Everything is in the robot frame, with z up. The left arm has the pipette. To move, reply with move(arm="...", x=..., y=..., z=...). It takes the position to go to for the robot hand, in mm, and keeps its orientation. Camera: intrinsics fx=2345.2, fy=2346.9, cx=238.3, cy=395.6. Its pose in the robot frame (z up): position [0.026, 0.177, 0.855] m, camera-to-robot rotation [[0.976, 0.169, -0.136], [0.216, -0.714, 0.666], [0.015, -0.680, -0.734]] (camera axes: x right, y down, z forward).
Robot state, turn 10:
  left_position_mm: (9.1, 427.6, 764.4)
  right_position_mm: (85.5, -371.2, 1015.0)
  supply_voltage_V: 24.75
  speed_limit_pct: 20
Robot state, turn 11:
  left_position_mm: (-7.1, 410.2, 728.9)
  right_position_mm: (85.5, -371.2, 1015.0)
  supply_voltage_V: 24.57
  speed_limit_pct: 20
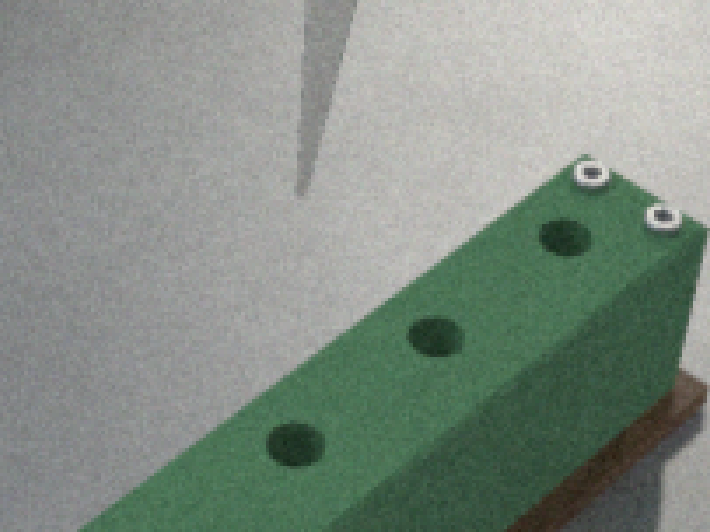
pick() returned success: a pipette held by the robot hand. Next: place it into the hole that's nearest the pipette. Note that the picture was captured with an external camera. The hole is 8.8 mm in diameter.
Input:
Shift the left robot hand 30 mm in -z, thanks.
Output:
move(arm="left", x=-7.1, y=410.2, z=698.9)
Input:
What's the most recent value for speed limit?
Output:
20%
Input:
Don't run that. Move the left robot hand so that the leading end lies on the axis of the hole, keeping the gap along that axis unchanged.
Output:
move(arm="left", x=-5.1, y=404.1, z=728.9)
